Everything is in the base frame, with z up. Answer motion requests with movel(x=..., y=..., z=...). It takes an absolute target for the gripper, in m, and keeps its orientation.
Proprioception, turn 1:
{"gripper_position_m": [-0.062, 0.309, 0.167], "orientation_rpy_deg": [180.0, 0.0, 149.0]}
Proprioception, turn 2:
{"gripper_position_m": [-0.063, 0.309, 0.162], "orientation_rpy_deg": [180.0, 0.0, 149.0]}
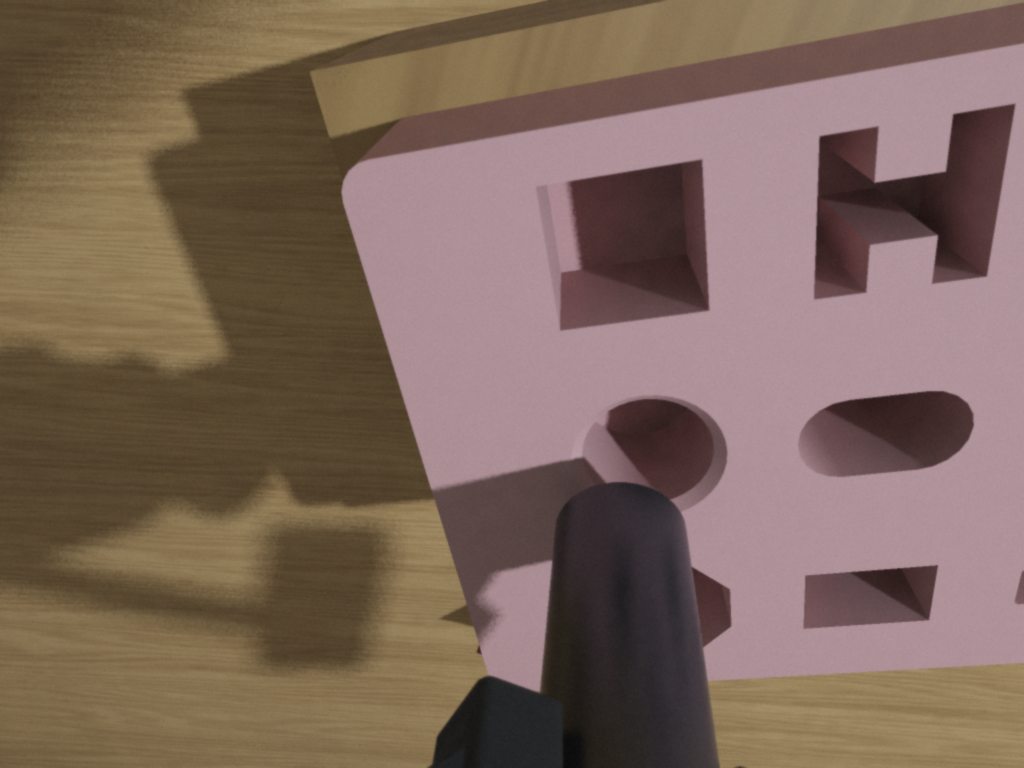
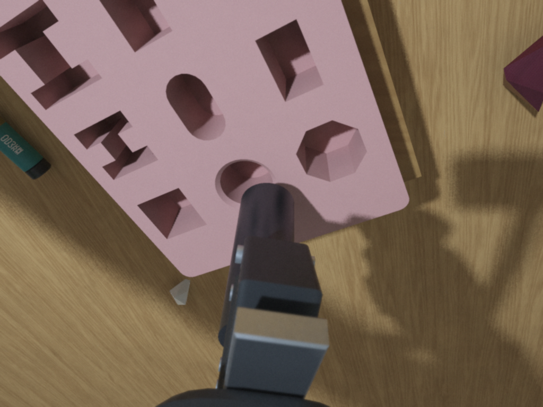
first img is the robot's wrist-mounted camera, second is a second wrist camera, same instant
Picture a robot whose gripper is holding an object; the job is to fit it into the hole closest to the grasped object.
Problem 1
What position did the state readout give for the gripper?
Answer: [-0.063, 0.309, 0.162]

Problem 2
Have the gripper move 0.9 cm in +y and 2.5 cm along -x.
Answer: movel(x=-0.088, y=0.318, z=0.162)

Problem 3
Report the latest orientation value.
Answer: [180.0, 0.0, 149.0]

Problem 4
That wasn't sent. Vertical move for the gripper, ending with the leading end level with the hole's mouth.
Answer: movel(x=-0.063, y=0.309, z=0.152)
